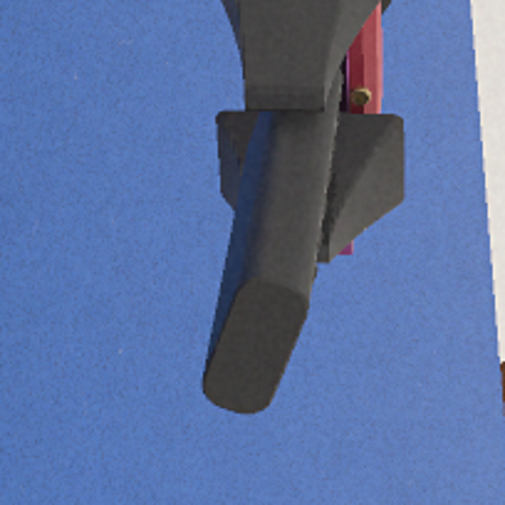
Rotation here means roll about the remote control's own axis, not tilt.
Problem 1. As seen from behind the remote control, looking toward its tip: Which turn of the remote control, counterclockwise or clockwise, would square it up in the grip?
Clockwise
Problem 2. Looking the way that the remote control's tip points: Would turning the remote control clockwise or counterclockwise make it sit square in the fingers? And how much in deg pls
Clockwise, 20°
